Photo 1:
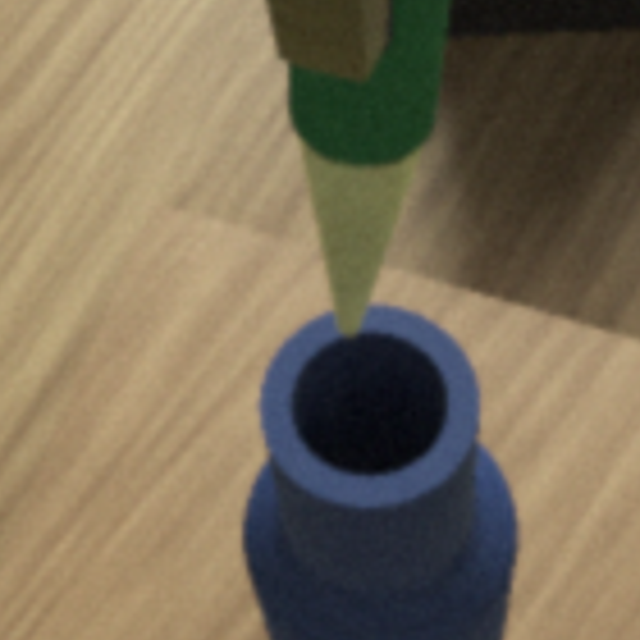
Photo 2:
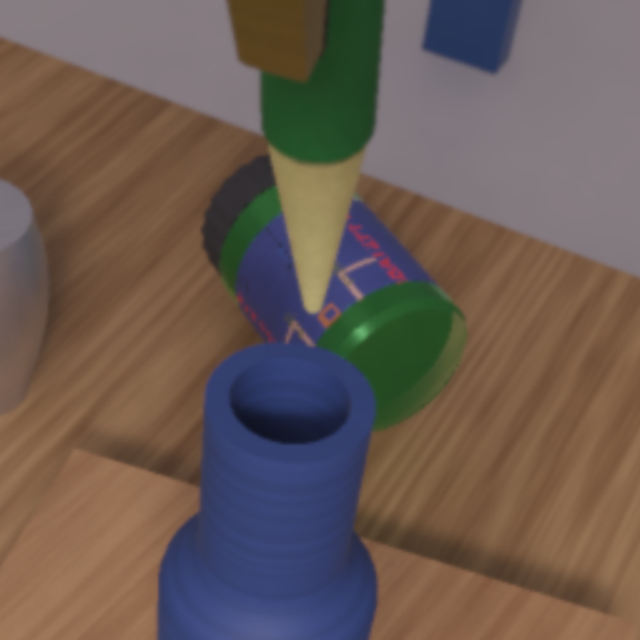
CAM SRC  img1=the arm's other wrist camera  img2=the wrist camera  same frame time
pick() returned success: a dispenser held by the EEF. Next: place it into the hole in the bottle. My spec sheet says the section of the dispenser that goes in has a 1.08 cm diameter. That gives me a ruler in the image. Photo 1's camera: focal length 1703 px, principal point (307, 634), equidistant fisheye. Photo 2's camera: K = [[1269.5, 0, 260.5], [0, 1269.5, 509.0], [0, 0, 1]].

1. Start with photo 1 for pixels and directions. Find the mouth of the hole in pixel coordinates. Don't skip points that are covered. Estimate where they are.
(369, 402)
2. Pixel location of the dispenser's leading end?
(348, 326)
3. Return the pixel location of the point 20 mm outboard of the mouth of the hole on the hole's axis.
(362, 315)
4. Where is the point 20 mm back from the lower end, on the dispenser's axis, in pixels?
(357, 185)
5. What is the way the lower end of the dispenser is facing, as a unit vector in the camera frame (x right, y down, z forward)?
[-0.02, 0.44, 0.90]
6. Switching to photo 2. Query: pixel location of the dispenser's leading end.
(313, 305)
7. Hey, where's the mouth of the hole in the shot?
(290, 400)
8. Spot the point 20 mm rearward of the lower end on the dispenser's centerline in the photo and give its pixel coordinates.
(316, 186)
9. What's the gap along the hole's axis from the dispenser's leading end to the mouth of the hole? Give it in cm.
1.68 cm
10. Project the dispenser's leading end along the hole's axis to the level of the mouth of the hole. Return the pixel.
(300, 403)
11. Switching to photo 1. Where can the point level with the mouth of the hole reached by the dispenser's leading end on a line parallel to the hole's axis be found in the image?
(356, 398)
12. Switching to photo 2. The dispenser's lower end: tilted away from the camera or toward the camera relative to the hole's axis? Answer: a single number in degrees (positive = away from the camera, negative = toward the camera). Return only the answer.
10.7
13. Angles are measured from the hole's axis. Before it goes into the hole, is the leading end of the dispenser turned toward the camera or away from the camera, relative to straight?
away
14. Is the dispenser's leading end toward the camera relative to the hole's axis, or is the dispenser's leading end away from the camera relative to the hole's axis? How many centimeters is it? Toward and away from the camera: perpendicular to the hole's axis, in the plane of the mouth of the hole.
toward, 0.04 cm
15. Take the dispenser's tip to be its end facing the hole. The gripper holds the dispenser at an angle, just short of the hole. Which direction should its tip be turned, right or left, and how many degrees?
Left, 3.7 degrees
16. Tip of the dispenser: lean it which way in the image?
Left
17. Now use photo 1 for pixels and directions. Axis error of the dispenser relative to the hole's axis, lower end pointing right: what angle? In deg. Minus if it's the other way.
-5.5
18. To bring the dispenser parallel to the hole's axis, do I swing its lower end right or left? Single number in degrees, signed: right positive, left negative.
5.5
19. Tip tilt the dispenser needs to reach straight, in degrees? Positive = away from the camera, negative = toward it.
+9.8°
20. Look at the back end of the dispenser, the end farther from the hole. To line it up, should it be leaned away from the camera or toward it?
Toward it
